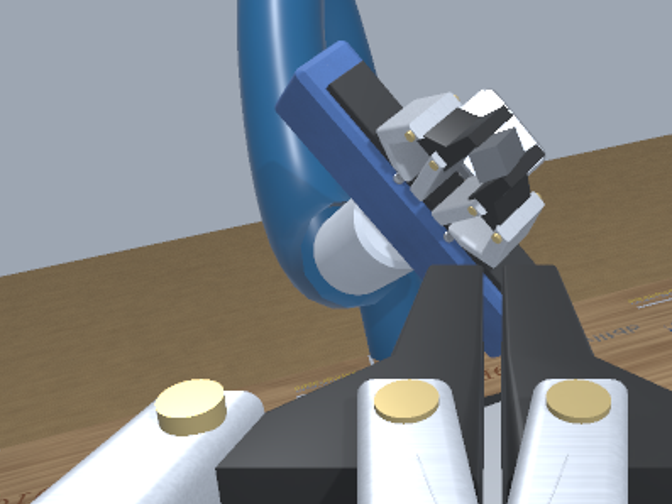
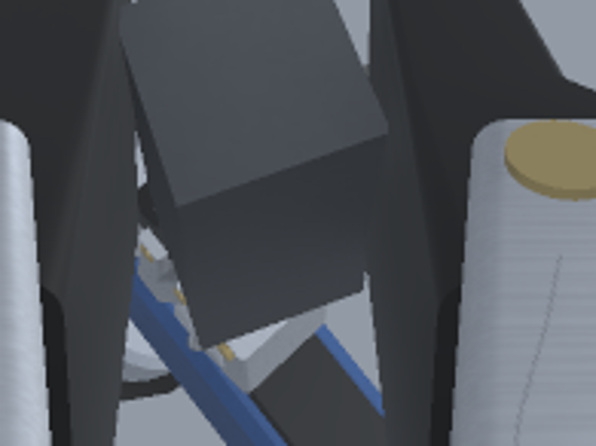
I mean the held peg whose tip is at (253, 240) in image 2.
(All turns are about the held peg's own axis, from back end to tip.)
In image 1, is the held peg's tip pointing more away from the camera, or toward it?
toward
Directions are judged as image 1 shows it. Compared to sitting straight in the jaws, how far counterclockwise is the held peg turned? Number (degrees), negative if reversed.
-20
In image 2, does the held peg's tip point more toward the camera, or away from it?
away
